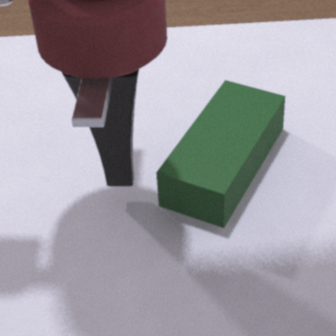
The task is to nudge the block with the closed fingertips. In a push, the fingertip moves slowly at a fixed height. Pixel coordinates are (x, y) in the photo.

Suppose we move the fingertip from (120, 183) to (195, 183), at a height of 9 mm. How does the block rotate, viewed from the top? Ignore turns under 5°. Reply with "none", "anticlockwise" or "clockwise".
anticlockwise
